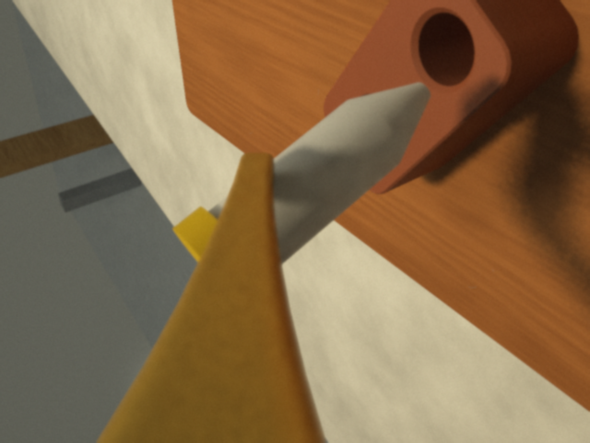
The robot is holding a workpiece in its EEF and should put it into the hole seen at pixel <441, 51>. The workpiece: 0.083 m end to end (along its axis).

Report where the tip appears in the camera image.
(423, 90)
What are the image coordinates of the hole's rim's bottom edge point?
(451, 86)
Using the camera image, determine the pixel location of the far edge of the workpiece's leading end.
(417, 91)
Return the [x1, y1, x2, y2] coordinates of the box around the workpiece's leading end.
[415, 82, 430, 99]
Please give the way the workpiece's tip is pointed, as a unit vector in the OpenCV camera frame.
[0.75, -0.63, 0.22]
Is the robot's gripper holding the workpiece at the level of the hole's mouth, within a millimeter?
No
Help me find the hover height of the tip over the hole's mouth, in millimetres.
32 mm
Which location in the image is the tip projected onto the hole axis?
(373, 73)
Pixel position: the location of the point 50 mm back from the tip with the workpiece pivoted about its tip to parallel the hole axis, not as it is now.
(287, 140)
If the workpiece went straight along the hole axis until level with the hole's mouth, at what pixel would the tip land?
(492, 65)
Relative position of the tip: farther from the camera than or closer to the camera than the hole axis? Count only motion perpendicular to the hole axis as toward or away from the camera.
Closer
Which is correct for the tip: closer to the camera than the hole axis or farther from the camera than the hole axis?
Closer
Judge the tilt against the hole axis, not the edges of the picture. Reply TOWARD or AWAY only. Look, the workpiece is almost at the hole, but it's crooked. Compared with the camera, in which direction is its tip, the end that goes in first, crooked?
TOWARD
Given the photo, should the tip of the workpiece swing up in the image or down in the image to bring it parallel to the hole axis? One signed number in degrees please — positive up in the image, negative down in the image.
-18.0
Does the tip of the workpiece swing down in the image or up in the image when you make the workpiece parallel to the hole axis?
Down
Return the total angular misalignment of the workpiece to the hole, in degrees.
21.3°
